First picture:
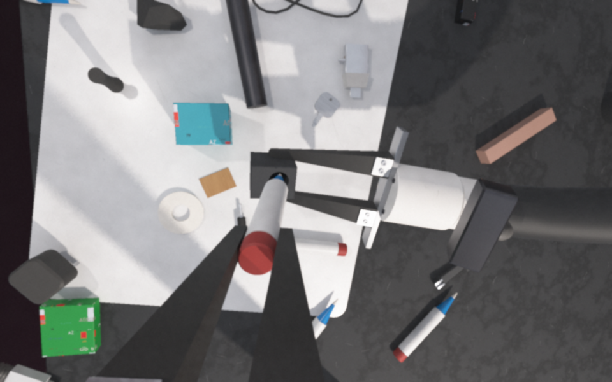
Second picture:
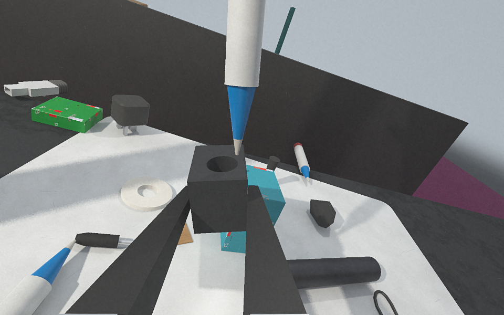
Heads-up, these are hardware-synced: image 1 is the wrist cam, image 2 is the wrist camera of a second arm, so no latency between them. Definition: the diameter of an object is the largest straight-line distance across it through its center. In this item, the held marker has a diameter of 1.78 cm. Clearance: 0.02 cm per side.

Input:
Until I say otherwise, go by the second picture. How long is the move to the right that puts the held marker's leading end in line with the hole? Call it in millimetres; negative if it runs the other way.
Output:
-8.6
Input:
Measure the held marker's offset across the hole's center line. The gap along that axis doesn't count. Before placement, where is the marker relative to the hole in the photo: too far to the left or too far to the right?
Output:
It's too far to the right.
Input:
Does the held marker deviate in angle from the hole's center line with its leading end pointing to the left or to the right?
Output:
left
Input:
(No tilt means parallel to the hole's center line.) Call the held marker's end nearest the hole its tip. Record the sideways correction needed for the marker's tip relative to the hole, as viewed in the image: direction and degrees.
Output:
Right, 5°
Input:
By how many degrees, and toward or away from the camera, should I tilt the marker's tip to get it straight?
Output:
11 degrees, away from the camera.
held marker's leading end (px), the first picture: [280, 174]
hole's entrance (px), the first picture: [278, 181]
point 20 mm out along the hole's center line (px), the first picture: [281, 190]
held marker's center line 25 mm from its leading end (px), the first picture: [277, 184]
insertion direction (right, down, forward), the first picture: [-0.17, -0.43, 0.88]
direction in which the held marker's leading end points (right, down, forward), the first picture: [0.01, -0.35, 0.94]
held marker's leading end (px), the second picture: [237, 154]
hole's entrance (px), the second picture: [222, 163]
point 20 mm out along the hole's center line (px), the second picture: [220, 132]
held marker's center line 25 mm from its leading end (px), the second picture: [239, 110]
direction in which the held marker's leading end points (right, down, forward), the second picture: [-0.08, 0.94, 0.32]
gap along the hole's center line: 5.8 mm
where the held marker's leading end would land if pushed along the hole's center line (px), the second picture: [237, 163]
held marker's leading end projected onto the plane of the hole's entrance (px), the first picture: [279, 172]
